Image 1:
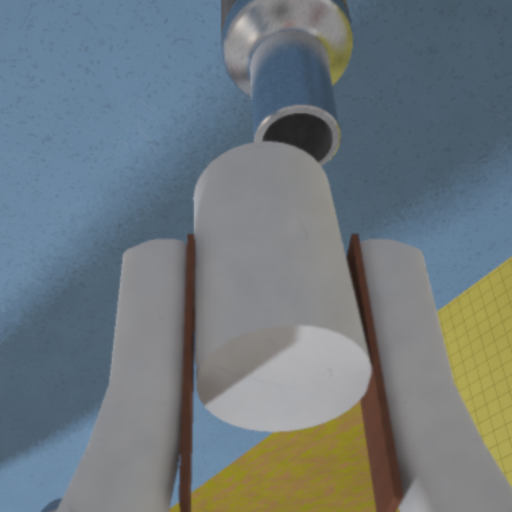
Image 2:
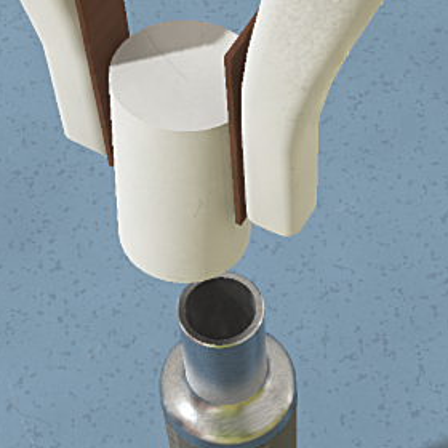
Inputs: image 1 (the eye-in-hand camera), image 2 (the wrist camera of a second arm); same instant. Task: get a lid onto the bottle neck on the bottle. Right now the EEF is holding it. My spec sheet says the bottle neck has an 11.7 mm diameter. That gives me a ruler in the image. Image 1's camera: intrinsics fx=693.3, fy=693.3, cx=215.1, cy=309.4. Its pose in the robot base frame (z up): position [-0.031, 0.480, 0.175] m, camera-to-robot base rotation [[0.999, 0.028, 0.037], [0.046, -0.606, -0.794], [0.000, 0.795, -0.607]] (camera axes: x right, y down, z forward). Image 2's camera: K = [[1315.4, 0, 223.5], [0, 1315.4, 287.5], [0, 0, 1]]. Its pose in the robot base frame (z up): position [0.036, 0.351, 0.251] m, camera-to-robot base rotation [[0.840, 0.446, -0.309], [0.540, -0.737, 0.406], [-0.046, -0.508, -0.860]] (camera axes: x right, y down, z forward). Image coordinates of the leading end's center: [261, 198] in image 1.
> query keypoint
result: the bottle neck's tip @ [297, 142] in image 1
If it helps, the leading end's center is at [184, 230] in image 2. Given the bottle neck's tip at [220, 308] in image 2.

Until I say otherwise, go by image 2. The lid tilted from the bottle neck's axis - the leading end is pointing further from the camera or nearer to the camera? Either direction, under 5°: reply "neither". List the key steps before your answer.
Leading end at [184, 230]
20 mm back along its center line: [185, 123]
If it were straight, that would be at [171, 133]
The difference has a component of 8.7 px further from the camera
At about 7.06 px/mm, that's 8.7 / 7.06 = 1.2 mm
Its rear end leans asin(1.2 / 20) = 3° that way, so its leading end points nearer to the camera
Answer: neither

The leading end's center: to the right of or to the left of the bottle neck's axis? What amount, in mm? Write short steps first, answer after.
Leading end at [184, 230], bottle neck at [220, 308]
Gap along the axis ≈ 12.6 mm
Pushed straight on, it lands at [191, 281]
Its miss has a component of 25.6 px to the left
Scale that way ≈ 7.52 px/mm
Offset = 25.6 / 7.52 = 3.4 mm
Answer: left, 3.4 mm

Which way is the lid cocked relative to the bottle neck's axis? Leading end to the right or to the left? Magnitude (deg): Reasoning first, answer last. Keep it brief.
Leading end at [184, 230]
20 mm back along its center line: [185, 123]
If it were straight, that would be at [171, 133]
The difference has a component of 14.4 px to the right
At about 8.86 px/mm, that's 14.4 / 8.86 = 1.6 mm
Its rear end leans asin(1.6 / 20) = 5° that way, so its leading end points to the left
Answer: left, 5°

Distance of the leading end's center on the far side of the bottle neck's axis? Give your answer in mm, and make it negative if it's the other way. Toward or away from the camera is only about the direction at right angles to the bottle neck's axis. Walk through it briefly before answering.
Image 2: leading end at [184, 230], bottle neck at [220, 308]
Image 1: leading end at [261, 198], bottle neck at [297, 142]
Let g be the gap along the axis, d the offset away from image 2's camera, and s the offset to the right in image 2
s ≈ -3.4 mm
In image 2 it looks 10.1 mm out along the axis: 0.5 g + 0.87 d + 0.02 s = 10.1
In image 1 it looks 6.0 mm out along the axis: 0.64 g - 0.69 d - 0.34 s = 6.0
Solving: g = 12.5 mm, d = 4.5 mm
Answer: +4.5
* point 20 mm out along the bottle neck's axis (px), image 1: [309, 252]
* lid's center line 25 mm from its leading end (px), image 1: [280, 357]
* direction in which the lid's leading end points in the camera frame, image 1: [-0.03, -0.73, 0.68]
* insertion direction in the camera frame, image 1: [0.00, -0.80, 0.61]
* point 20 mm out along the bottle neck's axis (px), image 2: [212, 224]
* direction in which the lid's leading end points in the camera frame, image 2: [-0.03, 0.57, 0.82]
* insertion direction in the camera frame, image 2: [0.05, 0.51, 0.86]
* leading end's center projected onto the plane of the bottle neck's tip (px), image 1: [257, 132]
